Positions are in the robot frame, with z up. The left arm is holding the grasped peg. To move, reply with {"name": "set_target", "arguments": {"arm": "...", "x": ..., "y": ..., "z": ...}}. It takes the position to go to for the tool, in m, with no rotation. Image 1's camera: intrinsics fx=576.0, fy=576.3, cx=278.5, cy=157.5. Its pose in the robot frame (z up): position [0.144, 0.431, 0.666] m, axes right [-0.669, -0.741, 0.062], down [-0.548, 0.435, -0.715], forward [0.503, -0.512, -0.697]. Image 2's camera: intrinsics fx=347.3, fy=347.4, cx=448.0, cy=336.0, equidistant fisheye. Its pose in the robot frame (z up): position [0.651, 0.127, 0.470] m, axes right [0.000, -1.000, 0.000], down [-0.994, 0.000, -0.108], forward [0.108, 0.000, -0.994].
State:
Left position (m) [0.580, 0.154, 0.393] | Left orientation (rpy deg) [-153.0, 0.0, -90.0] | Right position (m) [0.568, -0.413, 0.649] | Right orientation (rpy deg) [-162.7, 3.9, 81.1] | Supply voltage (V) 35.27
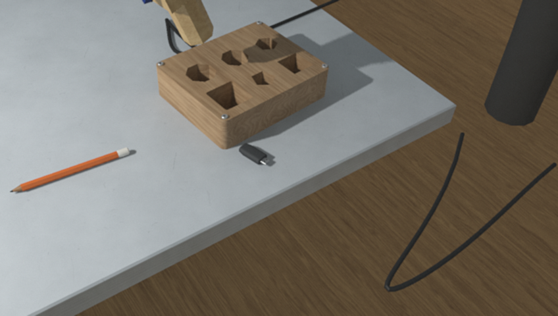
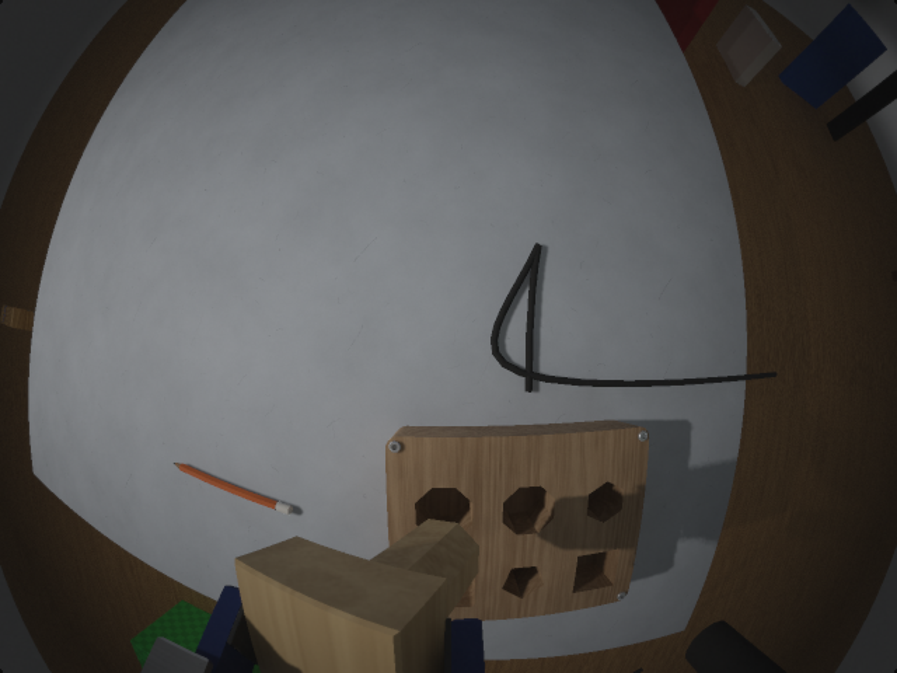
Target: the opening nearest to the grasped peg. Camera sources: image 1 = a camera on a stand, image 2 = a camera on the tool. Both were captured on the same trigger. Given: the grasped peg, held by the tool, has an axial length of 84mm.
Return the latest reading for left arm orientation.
[-153.0, 0.0, -90.0]
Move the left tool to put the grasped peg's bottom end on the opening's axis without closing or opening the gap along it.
{"name": "set_target", "arguments": {"arm": "left", "x": 0.579, "y": 0.154, "z": 0.393}}
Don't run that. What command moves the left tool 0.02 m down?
{"name": "set_target", "arguments": {"arm": "left", "x": 0.580, "y": 0.154, "z": 0.373}}
